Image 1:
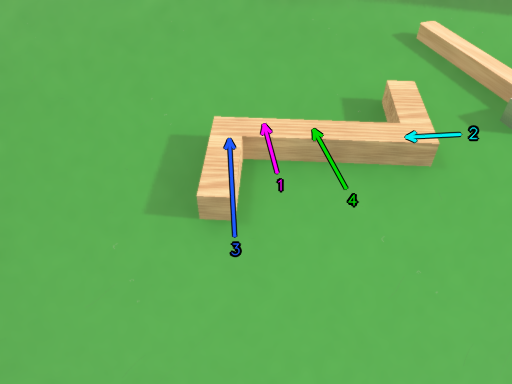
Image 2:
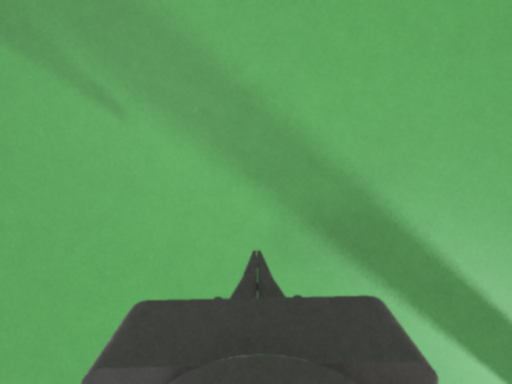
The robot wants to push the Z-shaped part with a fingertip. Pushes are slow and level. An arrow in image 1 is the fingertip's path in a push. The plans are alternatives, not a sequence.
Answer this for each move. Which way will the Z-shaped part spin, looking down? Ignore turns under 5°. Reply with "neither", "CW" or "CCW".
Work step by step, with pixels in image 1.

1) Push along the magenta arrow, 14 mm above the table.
Center of mass: [321, 141]
Path: [277, 172] to [264, 125]
Looking along the push, its line passes 39 mm left of the center of mass.
Pushing on the left turns it clockwise.
Answer: CW

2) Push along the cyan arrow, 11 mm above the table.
Center of mass: [321, 141]
Path: [459, 134] to [407, 137]
Looking along the push, its line passes 1 mm left of the center of mass.
That leaves almost no lever to turn it.
Answer: neither
